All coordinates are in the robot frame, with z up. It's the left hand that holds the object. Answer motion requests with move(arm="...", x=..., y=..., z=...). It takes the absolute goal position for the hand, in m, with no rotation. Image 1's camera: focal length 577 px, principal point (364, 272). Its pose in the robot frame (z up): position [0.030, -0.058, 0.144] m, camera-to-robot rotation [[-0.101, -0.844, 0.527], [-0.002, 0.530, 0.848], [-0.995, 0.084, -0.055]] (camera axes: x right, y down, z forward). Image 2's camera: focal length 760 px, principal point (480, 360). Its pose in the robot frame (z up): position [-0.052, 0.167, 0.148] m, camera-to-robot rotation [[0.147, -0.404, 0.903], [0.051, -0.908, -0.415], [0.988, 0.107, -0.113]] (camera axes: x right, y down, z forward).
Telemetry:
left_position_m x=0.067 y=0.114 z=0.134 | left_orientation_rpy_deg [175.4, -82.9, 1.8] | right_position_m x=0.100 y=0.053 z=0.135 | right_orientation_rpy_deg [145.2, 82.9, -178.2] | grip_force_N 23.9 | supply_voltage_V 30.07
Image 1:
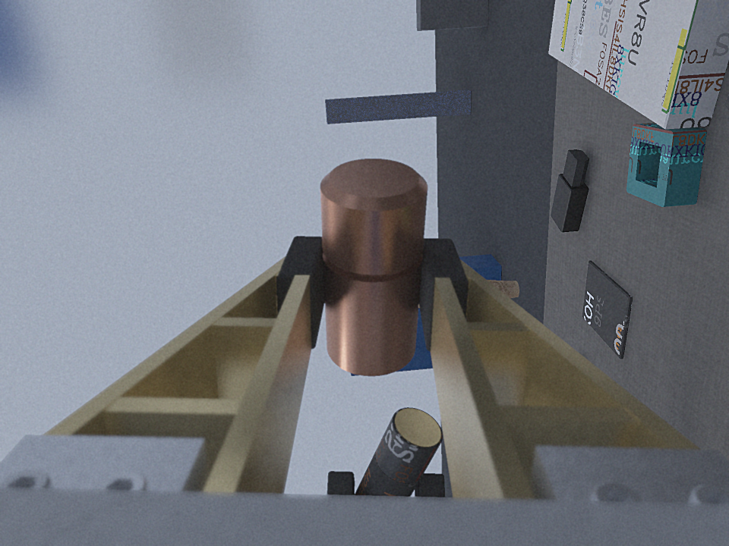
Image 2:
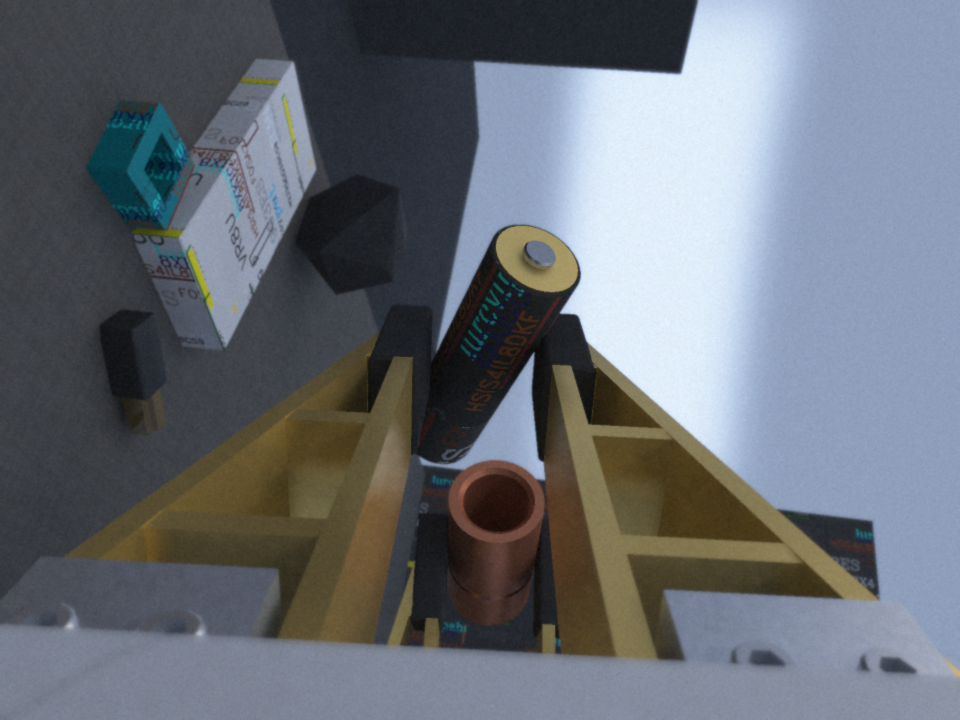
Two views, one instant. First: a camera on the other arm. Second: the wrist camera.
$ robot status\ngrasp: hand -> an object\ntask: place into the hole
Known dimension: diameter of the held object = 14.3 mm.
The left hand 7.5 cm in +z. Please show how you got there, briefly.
Now at x=0.067 y=0.114 z=0.134
Move by x=0.000 y=0.000 z=0.075
x: 0.067 + 0.000 = 0.067
y: 0.114 + 0.000 = 0.114
z: 0.134 + 0.075 = 0.209
=> move(arm="left", x=0.067, y=0.114, z=0.209)
